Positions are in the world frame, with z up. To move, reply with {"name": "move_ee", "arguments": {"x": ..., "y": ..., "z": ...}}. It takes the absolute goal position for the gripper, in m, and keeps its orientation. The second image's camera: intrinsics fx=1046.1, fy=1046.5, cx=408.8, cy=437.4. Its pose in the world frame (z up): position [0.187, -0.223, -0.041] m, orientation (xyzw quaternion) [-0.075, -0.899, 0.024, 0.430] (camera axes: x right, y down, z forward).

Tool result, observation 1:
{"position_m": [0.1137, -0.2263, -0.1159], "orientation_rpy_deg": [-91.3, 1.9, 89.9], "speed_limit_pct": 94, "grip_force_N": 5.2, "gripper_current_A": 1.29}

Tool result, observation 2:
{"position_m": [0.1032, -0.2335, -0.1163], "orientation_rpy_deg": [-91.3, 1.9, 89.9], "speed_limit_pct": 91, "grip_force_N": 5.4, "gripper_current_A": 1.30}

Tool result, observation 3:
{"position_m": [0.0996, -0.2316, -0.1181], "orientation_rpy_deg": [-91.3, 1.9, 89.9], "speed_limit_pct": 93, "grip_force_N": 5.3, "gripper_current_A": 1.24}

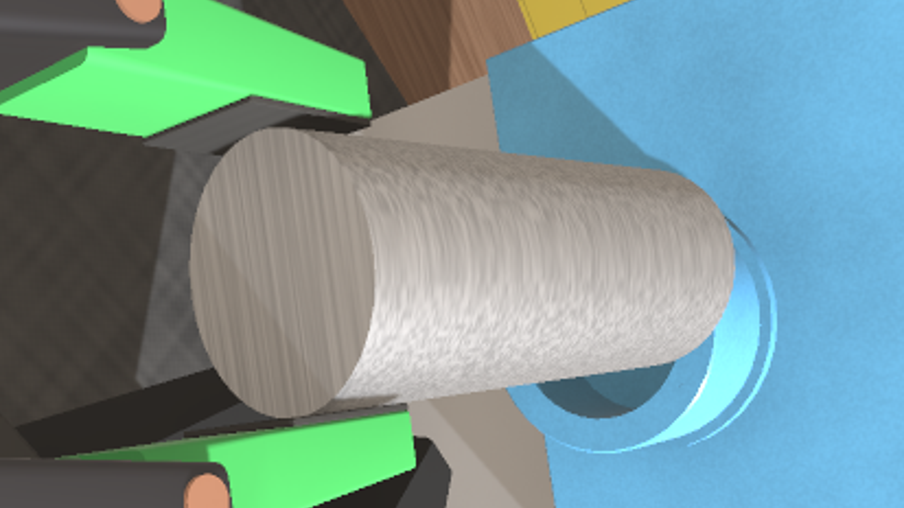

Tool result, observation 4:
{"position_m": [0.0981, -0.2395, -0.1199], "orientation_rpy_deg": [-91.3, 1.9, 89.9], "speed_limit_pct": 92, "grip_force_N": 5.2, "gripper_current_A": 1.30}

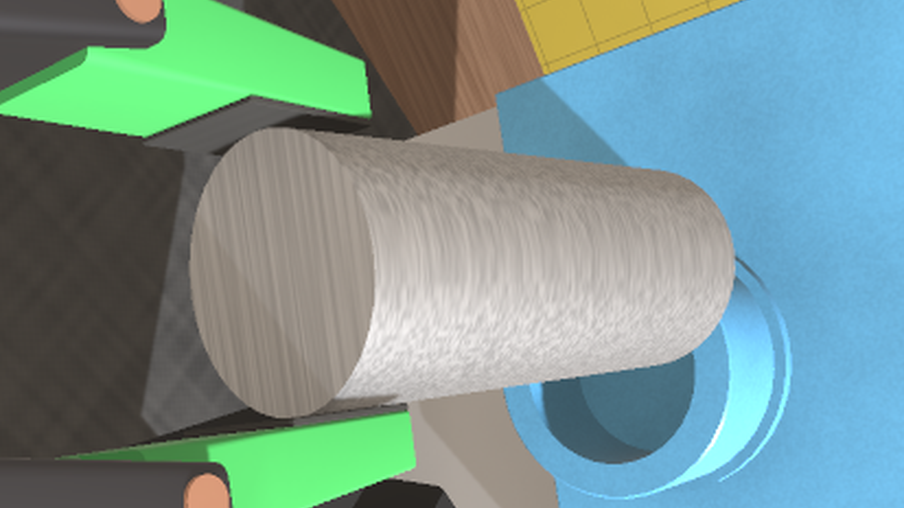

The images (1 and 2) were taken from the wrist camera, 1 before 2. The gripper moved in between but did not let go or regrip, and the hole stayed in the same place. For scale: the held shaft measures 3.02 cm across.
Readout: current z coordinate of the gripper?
-0.1199

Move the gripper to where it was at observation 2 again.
{"name": "move_ee", "arguments": {"x": 0.1032, "y": -0.2335, "z": -0.1163}}

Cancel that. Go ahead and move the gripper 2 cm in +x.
{"name": "move_ee", "arguments": {"x": 0.1181, "y": -0.2395, "z": -0.1199}}
